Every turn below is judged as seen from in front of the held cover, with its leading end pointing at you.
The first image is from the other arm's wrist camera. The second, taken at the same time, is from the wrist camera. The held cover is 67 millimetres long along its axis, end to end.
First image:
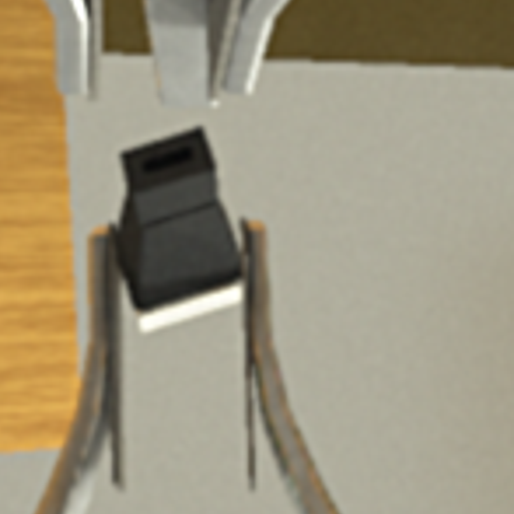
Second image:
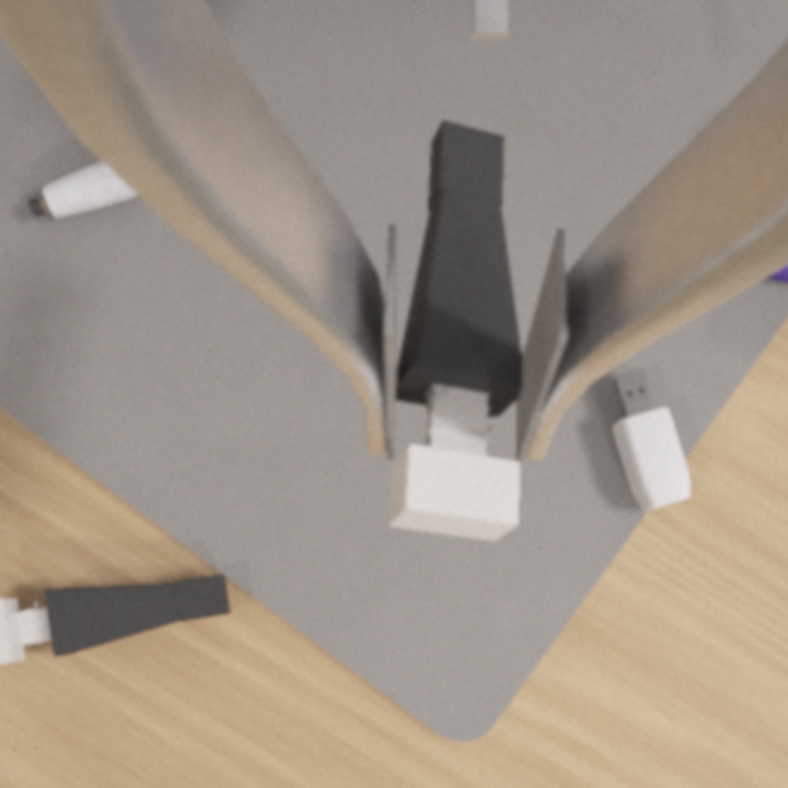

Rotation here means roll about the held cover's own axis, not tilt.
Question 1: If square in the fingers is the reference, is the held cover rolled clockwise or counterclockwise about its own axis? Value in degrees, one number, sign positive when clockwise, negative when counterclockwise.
-17
